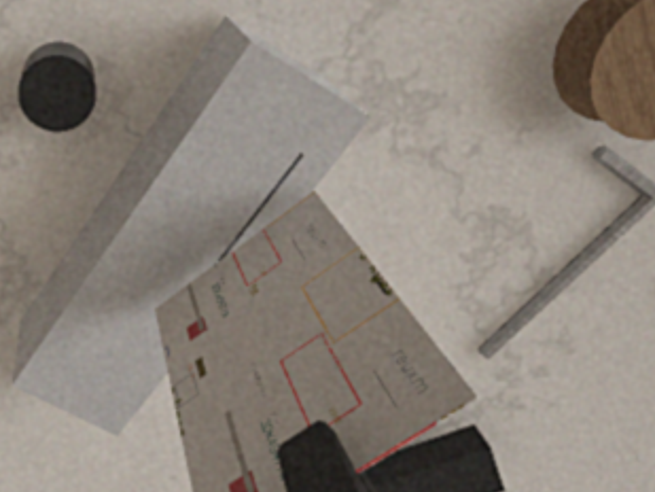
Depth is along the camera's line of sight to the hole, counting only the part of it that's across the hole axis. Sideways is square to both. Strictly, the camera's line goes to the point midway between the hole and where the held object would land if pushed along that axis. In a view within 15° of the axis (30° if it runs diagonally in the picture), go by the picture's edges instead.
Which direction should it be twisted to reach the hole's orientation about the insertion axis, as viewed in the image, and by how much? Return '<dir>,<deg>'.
counterclockwise,17
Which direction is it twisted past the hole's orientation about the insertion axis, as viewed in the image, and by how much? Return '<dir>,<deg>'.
clockwise,17
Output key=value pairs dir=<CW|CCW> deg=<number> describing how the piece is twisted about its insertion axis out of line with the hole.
dir=CW deg=17
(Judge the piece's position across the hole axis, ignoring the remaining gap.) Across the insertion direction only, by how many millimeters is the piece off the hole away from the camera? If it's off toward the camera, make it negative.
+3.1 mm
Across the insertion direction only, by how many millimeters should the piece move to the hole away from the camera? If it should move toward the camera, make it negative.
-3.1 mm
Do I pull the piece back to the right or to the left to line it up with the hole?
right
